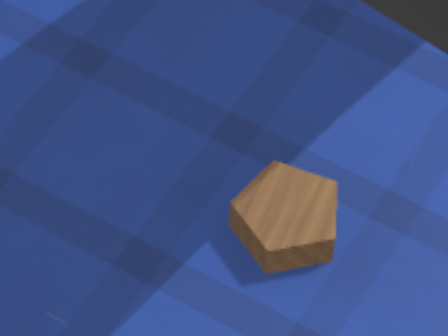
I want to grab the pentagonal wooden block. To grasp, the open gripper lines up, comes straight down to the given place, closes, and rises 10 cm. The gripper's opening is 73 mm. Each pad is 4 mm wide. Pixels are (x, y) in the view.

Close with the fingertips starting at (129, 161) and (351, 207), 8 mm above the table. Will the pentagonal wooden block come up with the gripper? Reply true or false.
true
